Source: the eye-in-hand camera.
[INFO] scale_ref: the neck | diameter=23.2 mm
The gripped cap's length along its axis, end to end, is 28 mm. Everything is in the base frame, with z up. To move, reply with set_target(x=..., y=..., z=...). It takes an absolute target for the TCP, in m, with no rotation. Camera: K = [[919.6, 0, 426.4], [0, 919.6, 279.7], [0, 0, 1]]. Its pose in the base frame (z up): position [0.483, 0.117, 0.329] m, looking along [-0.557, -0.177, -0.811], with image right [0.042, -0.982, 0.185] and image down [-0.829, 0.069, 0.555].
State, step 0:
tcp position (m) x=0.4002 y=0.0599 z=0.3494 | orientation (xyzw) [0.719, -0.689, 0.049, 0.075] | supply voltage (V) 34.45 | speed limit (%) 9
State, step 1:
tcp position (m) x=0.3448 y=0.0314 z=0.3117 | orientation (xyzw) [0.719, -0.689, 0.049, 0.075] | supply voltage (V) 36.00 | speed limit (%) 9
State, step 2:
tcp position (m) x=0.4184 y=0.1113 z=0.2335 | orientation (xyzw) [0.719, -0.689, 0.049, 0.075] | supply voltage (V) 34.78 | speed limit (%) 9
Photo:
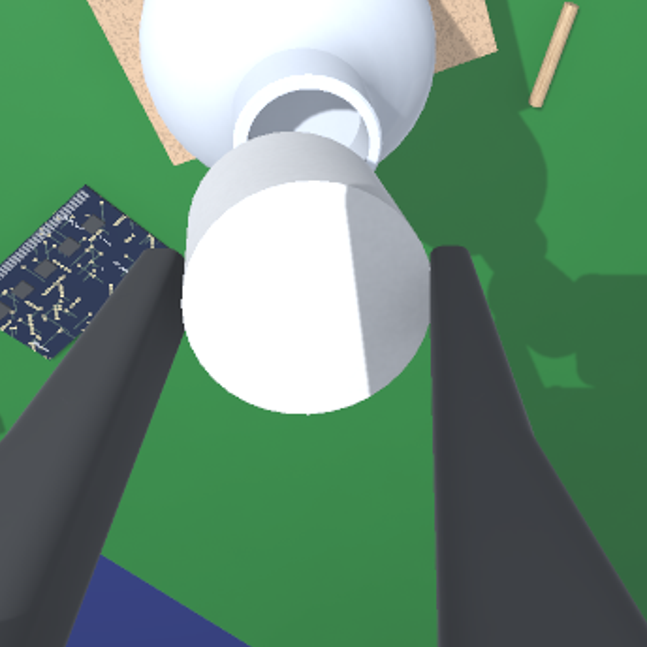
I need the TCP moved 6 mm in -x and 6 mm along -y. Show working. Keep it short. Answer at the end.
Now at x=0.4184 y=0.1113 z=0.2335
Move by x=-0.0060 y=-0.0060 z=0.0000
x: 0.4184 - 0.0060 = 0.4124
y: 0.1113 - 0.0060 = 0.1053
z: 0.2335 + 0.0000 = 0.2335
=> set_target(x=0.4124, y=0.1053, z=0.2335)
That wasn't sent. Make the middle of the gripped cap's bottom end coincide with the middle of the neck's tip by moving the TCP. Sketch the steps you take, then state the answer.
Now at x=0.4184 y=0.1113 z=0.2335
Move by x=0.0053 y=-0.0039 z=-0.0165
x: 0.4184 + 0.0053 = 0.4237
y: 0.1113 - 0.0039 = 0.1074
z: 0.2335 - 0.0165 = 0.2170
=> set_target(x=0.4237, y=0.1074, z=0.2170)
